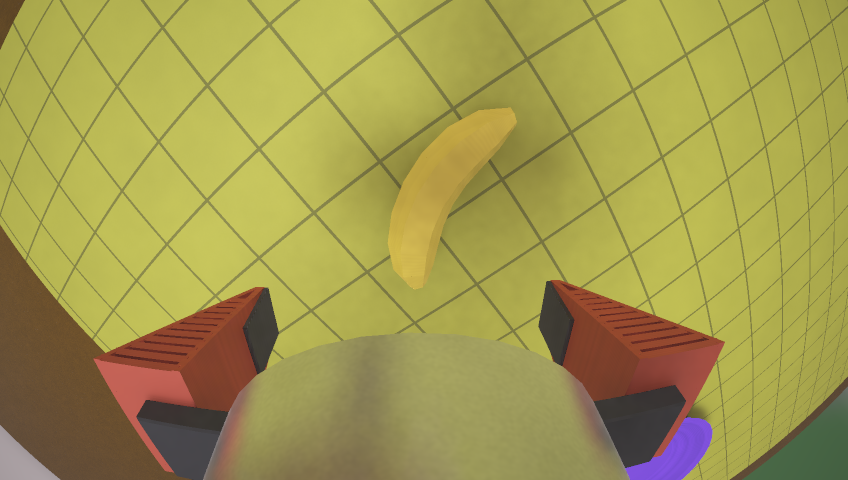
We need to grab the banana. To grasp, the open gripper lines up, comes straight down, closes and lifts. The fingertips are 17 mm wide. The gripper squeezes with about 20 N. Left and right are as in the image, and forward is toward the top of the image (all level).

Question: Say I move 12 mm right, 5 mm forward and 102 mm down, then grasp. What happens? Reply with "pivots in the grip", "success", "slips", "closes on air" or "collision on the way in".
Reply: success
